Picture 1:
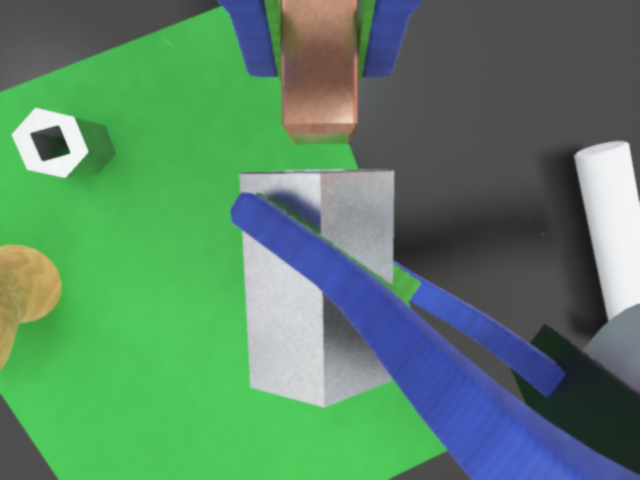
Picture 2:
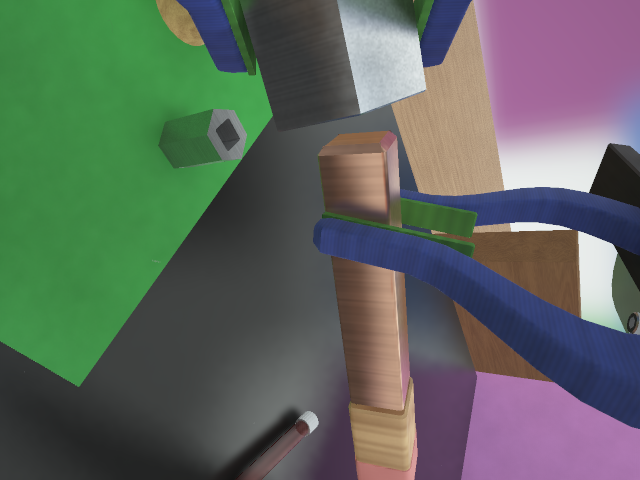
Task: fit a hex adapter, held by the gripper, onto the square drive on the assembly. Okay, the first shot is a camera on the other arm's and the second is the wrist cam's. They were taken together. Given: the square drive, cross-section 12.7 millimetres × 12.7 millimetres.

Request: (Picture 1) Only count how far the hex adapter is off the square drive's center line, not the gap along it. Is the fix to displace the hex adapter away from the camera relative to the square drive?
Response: No
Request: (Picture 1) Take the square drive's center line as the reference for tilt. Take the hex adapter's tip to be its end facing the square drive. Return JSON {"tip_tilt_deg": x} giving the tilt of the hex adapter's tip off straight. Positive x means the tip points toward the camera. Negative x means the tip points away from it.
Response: {"tip_tilt_deg": 7}
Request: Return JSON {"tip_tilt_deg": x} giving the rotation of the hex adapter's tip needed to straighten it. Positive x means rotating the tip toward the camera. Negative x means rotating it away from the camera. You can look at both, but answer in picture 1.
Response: {"tip_tilt_deg": -7}
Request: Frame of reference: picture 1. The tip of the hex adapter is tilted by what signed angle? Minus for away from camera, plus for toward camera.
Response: +7°
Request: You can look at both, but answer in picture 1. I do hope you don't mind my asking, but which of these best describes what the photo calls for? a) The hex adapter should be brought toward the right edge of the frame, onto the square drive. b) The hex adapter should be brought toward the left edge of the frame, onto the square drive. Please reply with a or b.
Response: a
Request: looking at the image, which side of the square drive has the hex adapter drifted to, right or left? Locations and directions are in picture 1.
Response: left
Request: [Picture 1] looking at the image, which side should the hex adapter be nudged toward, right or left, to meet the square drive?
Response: right
